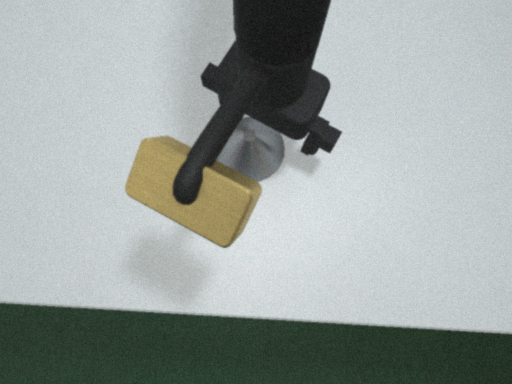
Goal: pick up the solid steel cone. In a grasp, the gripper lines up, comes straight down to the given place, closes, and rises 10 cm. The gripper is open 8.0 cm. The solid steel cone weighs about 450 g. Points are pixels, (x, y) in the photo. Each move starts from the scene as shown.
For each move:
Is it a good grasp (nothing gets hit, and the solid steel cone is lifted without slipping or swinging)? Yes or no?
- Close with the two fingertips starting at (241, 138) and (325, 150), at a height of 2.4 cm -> No
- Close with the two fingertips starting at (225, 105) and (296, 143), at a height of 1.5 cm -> No
